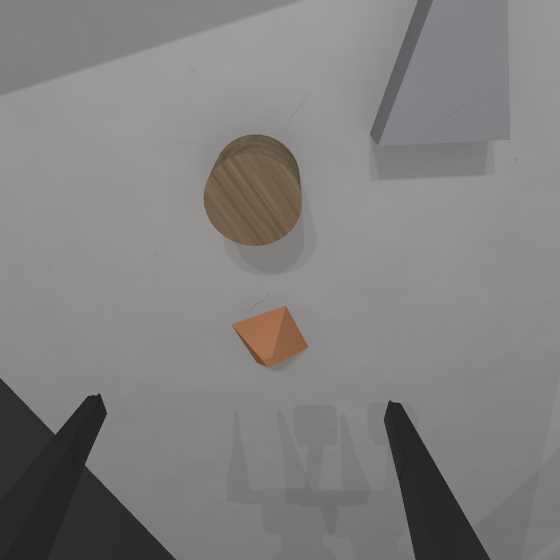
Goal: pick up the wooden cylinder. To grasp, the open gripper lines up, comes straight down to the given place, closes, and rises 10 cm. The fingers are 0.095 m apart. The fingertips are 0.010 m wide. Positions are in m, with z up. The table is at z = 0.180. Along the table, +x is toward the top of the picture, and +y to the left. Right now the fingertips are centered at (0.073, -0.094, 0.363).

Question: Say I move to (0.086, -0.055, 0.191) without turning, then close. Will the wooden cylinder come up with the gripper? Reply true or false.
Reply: false

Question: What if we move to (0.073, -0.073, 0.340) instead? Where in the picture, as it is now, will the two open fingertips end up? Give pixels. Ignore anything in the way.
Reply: (72, 353) and (318, 359)

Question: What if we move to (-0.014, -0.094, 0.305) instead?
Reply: (180, 417) and (341, 420)
